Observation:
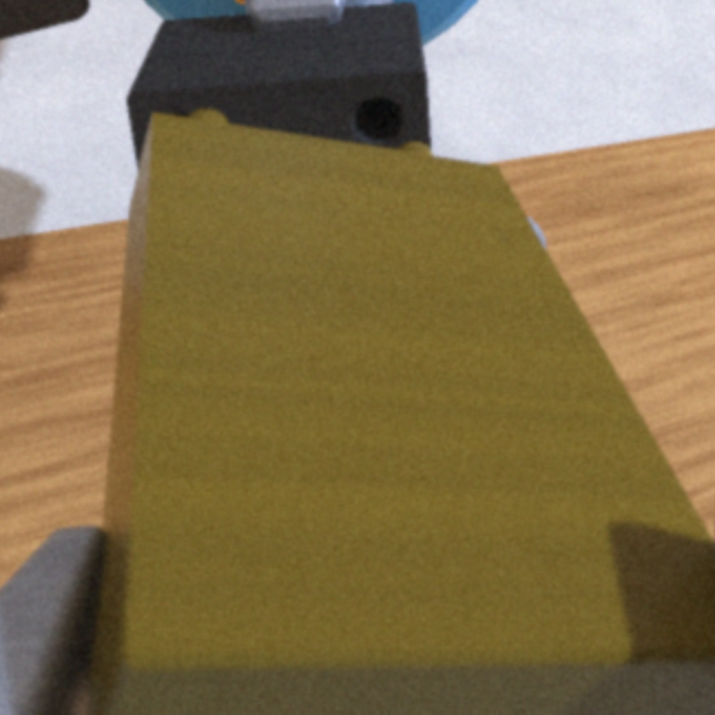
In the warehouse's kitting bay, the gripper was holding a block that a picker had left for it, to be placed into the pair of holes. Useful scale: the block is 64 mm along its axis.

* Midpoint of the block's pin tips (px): (310, 144)
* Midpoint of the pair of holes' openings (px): (281, 128)
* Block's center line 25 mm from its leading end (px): (345, 281)
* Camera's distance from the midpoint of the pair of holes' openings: 12.9 cm
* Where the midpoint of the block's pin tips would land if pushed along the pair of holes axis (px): (314, 98)
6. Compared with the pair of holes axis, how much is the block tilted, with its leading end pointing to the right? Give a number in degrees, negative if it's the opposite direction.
-10
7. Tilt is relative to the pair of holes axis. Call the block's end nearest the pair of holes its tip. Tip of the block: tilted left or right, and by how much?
Left by 10°
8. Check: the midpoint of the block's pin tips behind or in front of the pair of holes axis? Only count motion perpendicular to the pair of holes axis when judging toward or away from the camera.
In front
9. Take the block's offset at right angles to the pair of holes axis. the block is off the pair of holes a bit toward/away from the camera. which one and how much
toward, 5 mm
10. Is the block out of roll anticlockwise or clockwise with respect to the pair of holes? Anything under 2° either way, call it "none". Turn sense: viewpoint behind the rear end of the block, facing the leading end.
Clockwise
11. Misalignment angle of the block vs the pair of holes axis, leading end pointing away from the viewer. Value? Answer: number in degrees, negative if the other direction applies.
1
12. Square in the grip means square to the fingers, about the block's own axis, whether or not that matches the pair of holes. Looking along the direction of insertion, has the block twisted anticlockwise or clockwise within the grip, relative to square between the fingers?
clockwise
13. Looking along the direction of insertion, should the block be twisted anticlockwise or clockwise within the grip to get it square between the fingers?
anticlockwise
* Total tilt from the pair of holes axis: 10°
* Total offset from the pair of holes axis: 6 mm
